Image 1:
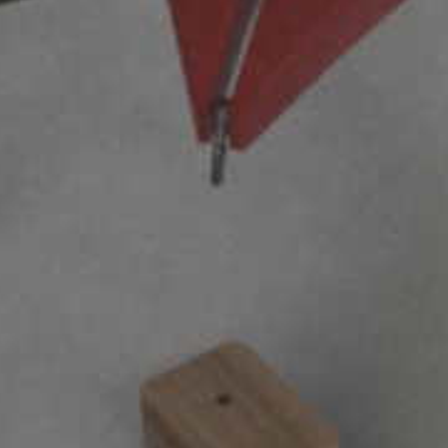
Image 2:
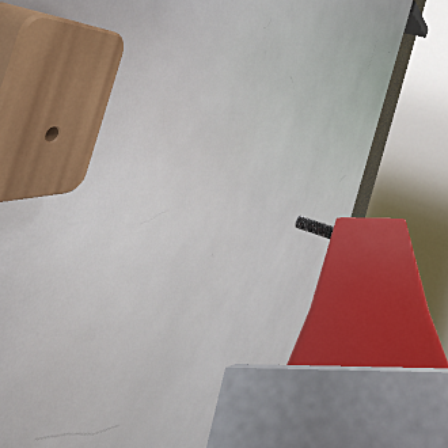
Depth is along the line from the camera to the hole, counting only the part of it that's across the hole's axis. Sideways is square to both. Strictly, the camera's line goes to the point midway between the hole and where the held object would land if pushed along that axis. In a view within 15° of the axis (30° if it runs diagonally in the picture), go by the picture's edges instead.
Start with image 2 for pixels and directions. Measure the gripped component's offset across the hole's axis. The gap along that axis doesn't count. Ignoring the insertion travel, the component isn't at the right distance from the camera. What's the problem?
It's too far from the camera.

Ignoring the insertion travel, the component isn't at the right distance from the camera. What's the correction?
Bring it closer to the camera.
